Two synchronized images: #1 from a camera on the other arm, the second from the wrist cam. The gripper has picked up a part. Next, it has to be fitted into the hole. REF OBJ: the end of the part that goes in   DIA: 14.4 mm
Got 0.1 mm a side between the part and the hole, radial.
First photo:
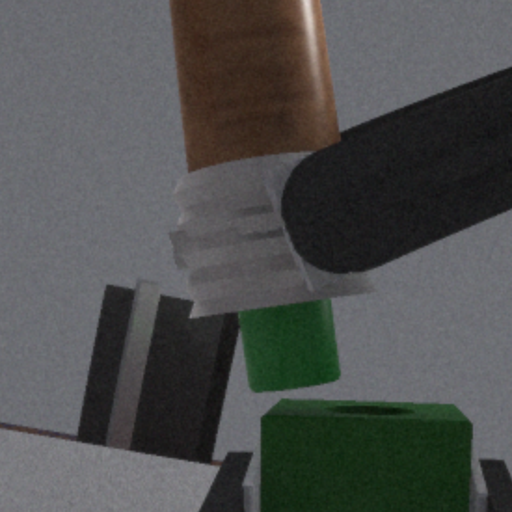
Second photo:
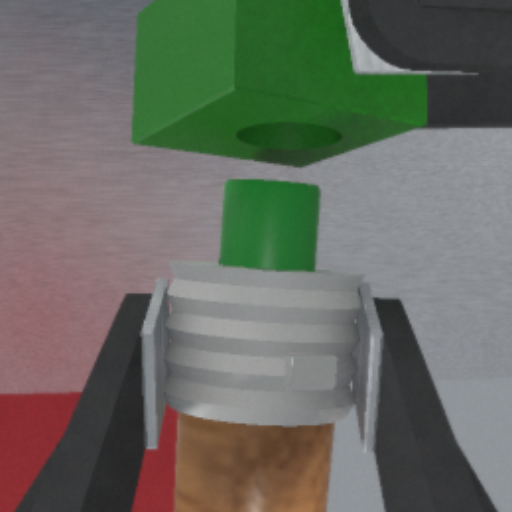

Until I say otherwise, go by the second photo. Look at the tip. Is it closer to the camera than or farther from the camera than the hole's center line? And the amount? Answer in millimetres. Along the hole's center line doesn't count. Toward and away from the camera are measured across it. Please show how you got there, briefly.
The second photo: tip at [272, 183], hole at [289, 136]
The first photo: tip at [295, 384], hole at [369, 410]
Let g be the gap along the axis, d the offset away from the second photo's camera, and s the offset to the right in the second photo
s ≈ -2.2 mm
In the second photo it looks 7.0 mm out along the axis: 0.97 g + 0.25 d = 7.0
In the first photo it looks -11.6 mm across the axis (right is positive): -0.86 d + 0.51 s = -11.6
Solving: g = 4.1 mm, d = 12.2 mm
So: farther, 12.2 mm
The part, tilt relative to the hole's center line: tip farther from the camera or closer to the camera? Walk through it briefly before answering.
If it were straight, the part would be seen about 78° from end-on
It's seen about 87° from end-on
Its rear end leans 87 - 78 = 9° farther from the camera, so its tip points closer to the camera
So: closer
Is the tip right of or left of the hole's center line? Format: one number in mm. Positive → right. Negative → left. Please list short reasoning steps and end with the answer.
Tip at [272, 183], hole at [289, 136]
Gap along the axis ≈ 4.0 mm
Pushed straight in, it lands at [273, 156]
Its miss has a component of 15.5 px left
Scale that way ≈ 7.0 px/mm
Offset = 15.5 / 7.0 = 2.2 mm
So: -2.2
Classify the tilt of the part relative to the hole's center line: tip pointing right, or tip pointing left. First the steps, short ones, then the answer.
Tip at [272, 183]
30 mm back along its center line: [258, 383]
If it were straight, that would be at [269, 385]
The difference has a component of 10.7 px left
At about 6.76 px/mm, that's 10.7 / 6.76 = 1.6 mm
Its rear end leans asin(1.6 / 30) = 3° that way, so its tip points right
So: right
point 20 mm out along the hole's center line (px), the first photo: [373, 284]
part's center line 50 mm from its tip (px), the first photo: [253, 68]
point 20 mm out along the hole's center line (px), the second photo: [286, 280]
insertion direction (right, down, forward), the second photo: [0.02, -1.00, 0.04]
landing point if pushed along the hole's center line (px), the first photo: [294, 410]
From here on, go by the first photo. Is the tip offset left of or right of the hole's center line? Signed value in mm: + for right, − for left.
-11.7
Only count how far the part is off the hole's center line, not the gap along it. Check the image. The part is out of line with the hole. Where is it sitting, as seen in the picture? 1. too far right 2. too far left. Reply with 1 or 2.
2
